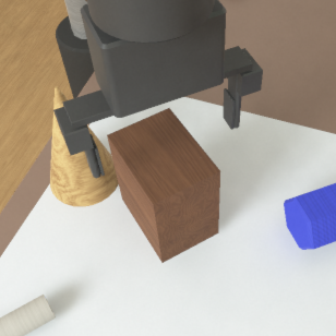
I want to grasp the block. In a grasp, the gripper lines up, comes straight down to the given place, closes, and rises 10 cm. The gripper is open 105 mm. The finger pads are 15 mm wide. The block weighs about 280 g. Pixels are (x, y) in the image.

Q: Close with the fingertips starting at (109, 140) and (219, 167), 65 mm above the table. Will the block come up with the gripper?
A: No.
